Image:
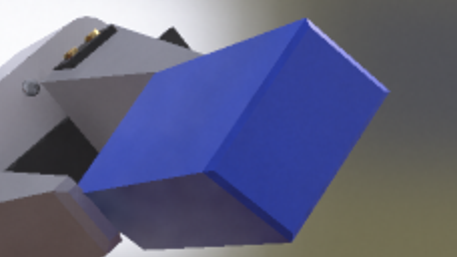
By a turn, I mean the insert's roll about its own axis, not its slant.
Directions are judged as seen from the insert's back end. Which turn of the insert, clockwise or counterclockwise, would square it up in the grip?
Counterclockwise

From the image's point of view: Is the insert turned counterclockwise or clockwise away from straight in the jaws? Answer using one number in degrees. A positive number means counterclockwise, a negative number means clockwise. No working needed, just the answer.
13

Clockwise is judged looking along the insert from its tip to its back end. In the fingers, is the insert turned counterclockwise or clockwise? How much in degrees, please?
Counterclockwise, 13°
